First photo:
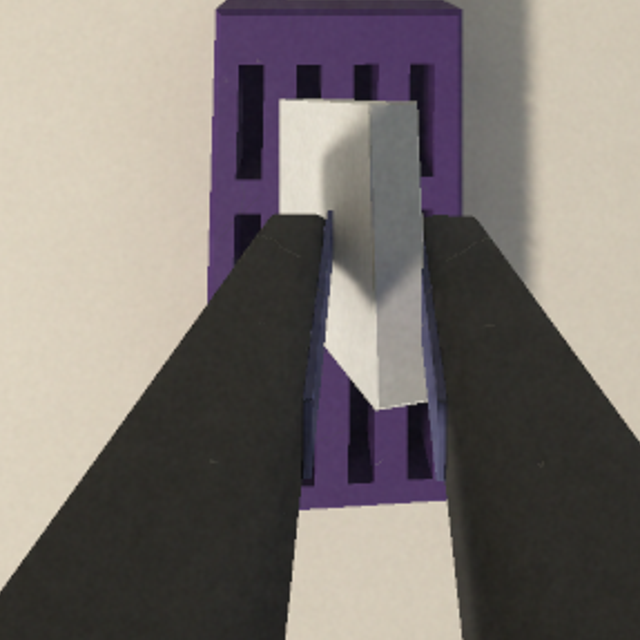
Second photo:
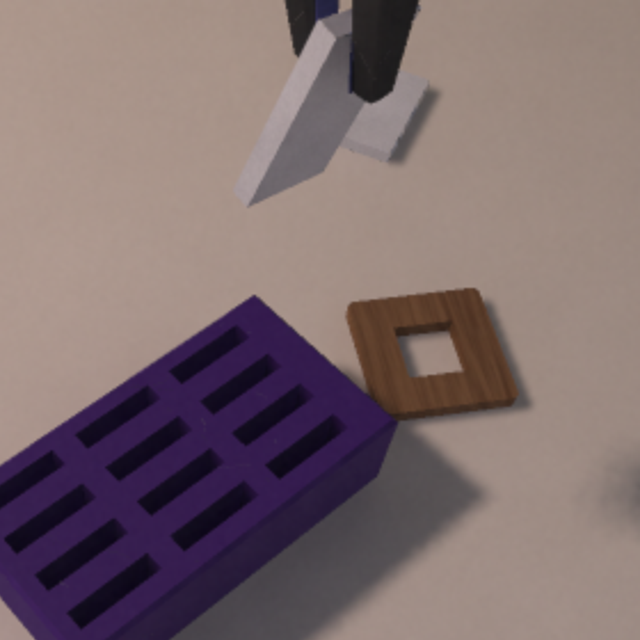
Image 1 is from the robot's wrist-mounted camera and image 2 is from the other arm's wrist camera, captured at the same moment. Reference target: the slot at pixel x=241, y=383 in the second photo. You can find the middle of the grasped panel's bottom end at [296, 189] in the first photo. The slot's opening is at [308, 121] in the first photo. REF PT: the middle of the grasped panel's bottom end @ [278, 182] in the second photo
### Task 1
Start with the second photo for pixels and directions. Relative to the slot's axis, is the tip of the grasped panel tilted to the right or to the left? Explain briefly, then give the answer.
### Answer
Tip at [278, 182]
30 mm back along its center line: [335, 78]
If it were straight, that would be at [294, 69]
The difference has a component of 42.1 px to the right
At about 4.85 px/mm, that's 42.1 / 4.85 = 8.7 mm
Its tail end leans asin(8.7 / 30) = 17° that way, so its tip points to the left
Answer: left
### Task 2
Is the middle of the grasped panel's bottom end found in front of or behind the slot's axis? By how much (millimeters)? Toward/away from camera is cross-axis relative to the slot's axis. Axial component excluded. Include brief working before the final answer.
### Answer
The second photo: tip at [278, 182], slot at [241, 383]
The first photo: tip at [296, 189], slot at [308, 121]
Let g be the gap along the axis, d the offset away from the second photo's camera, and s the offset to the right in the second photo
s ≈ 2.7 mm
In the second photo it looks 47.2 mm out along the axis: 0.59 g + 0.81 d - 0.01 s = 47.2
In the first photo it looks 9.7 mm out along the axis: 0.24 g - 0.76 d - 0.6 s = 9.7
Solving: g = 70.1 mm, d = 7.2 mm
Answer: behind, 7.2 mm
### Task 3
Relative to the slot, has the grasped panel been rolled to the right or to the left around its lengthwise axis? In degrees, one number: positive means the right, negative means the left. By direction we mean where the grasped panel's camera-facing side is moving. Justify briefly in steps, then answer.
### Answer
Across its tip, its midline runs from [271, 173] to [285, 190]
Matched to the slot, that would run from [271, 173] to [285, 190]
So it's rolled about 0°
Answer: 0
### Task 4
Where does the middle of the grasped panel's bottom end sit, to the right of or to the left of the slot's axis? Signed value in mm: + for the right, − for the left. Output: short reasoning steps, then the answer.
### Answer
Tip at [278, 182], slot at [241, 383]
Gap along the axis ≈ 70.4 mm
Pushed straight in, it lands at [252, 365]
Its miss has a component of 9.3 px to the right
Scale that way ≈ 3.37 px/mm
Offset = 9.3 / 3.37 = 2.8 mm
Answer: 2.8
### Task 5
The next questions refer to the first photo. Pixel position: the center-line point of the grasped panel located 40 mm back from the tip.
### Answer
[379, 236]
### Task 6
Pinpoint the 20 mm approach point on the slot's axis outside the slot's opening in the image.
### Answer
[309, 144]
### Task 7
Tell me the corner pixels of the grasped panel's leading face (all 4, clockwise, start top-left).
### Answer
[279, 99], [312, 98], [313, 284], [278, 288]
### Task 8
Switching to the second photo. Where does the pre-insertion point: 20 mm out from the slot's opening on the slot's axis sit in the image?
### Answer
[246, 340]
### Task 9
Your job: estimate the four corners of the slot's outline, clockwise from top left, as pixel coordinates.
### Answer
[199, 401], [267, 353], [282, 366], [213, 415]
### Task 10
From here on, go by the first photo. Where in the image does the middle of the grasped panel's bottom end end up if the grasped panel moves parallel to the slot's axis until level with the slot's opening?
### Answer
[298, 91]
